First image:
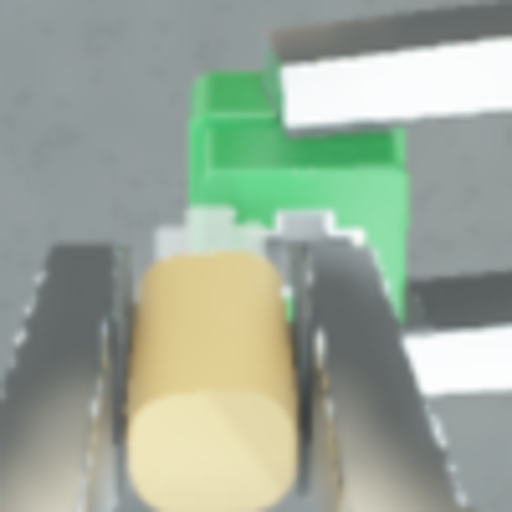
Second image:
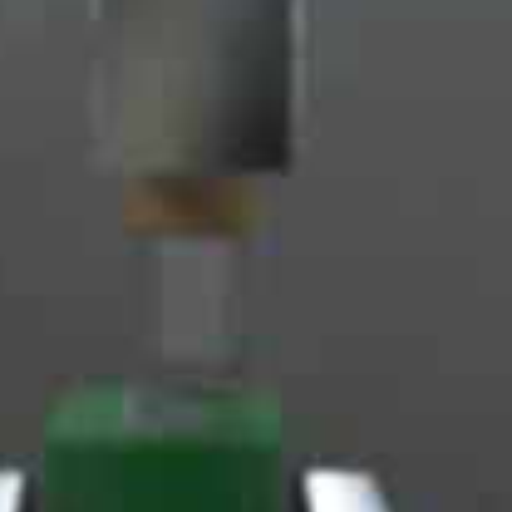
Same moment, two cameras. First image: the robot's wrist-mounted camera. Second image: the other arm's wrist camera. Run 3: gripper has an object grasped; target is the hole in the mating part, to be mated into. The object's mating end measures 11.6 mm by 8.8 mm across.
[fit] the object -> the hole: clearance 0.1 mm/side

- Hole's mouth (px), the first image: (303, 262)
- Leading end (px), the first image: (211, 252)
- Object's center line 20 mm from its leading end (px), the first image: (212, 327)
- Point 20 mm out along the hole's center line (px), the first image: (314, 337)
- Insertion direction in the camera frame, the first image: [0.00, -0.38, 0.92]
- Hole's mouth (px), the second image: (166, 412)
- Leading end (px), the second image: (191, 371)
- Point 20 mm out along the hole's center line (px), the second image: (168, 207)
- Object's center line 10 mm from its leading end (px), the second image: (192, 275)
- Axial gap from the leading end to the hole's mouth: 2.1 mm
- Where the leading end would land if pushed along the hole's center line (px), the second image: (191, 390)
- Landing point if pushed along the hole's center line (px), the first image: (211, 245)
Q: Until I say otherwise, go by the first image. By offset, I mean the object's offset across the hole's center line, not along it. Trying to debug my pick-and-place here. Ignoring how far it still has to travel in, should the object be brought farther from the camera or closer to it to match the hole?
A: Farther
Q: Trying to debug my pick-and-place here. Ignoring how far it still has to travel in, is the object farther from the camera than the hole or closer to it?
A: Closer
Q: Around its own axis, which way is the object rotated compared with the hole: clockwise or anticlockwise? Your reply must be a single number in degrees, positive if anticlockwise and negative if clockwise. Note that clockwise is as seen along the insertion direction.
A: 3
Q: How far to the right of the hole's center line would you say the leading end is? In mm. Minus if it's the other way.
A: -10.2
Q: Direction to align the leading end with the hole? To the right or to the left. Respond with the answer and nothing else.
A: Right
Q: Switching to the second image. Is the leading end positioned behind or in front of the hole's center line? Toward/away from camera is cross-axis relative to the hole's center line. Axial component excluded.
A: Behind
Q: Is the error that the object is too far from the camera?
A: Yes
